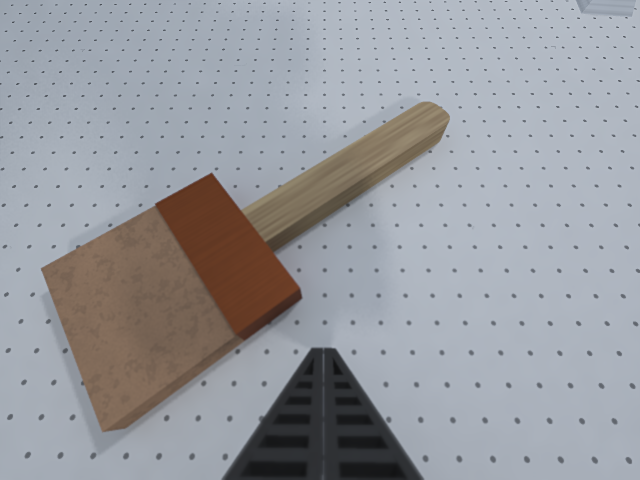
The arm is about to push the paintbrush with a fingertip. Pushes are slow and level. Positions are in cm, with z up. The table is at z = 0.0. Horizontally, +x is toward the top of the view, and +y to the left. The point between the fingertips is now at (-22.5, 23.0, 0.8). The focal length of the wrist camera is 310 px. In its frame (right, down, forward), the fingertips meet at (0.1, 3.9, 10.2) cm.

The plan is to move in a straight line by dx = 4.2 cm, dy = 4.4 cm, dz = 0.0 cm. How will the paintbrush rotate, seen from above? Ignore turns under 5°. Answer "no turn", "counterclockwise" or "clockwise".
clockwise

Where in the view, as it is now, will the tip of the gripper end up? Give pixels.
(211, 245)

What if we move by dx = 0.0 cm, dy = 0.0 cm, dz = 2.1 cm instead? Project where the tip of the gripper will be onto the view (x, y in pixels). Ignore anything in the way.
(323, 349)
